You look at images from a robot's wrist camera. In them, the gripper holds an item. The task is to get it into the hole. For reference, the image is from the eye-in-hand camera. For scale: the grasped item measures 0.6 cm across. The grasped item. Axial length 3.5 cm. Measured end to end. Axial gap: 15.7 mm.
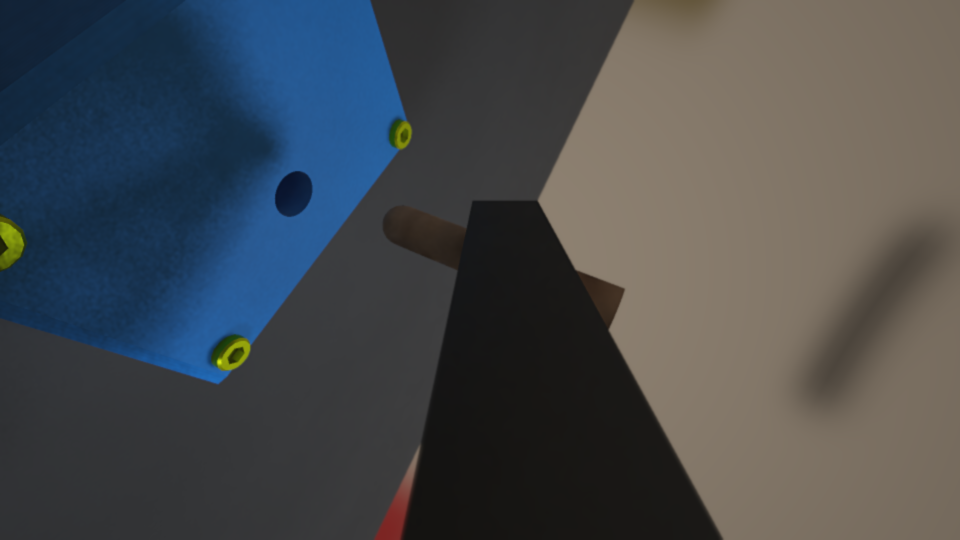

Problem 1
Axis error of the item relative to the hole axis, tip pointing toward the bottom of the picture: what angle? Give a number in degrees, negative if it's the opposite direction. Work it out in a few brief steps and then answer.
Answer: Tip at [386, 219]
30 mm back along its center line: [578, 295]
If it were straight, that would be at [576, 300]
The difference has a component of 4.8 px toward the top of the picture
At about 7.73 px/mm, that's 4.8 / 7.73 = 0.6 mm
Its rear end leans asin(0.6 / 30) = 1° that way, so its tip points toward the bottom of the picture
So: +1
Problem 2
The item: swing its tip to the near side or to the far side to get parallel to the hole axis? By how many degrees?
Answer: 1° to the near side
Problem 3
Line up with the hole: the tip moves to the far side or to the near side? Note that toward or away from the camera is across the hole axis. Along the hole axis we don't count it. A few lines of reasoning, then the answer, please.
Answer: Tip at [386, 219], hole at [294, 194]
Gap along the axis ≈ 15.7 mm
Pushed straight in, it lands at [305, 184]
Its miss has a component of 6.4 px to the far side
Scale that way ≈ 4.62 px/mm
Offset = 6.4 / 4.62 = 1.4 mm
So: near side
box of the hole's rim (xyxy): [274, 171, 312, 216]
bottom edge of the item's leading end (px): [383, 227]
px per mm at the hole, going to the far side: 4.7
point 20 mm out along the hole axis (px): [401, 241]
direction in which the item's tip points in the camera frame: [-0.89, -0.36, 0.28]
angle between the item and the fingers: 63°
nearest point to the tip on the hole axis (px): [376, 230]
